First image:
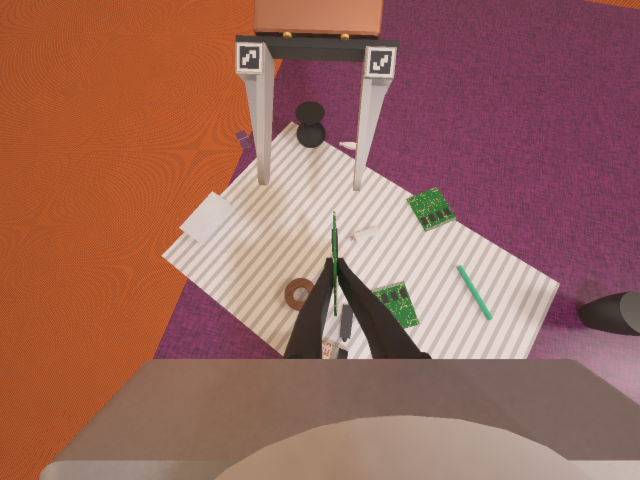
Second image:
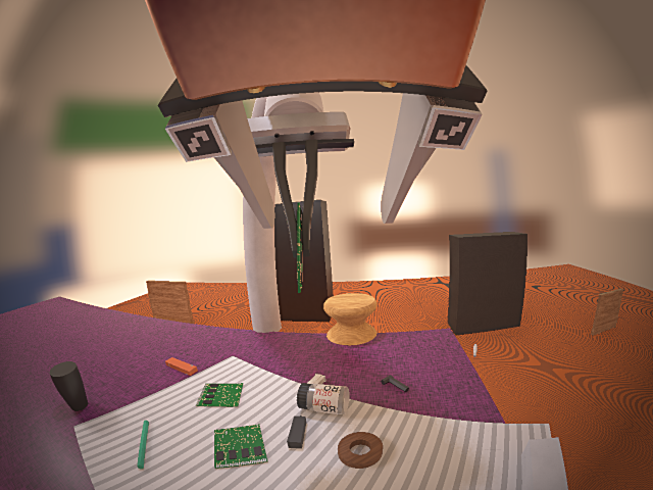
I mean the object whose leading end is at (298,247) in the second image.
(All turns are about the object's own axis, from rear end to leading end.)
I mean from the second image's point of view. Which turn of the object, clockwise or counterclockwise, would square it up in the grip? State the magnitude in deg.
counterclockwise, 4 degrees
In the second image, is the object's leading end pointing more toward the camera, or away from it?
toward
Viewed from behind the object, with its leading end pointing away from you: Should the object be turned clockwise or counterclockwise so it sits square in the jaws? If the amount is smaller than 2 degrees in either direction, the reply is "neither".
clockwise
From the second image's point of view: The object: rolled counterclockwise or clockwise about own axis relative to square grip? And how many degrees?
clockwise, 4 degrees
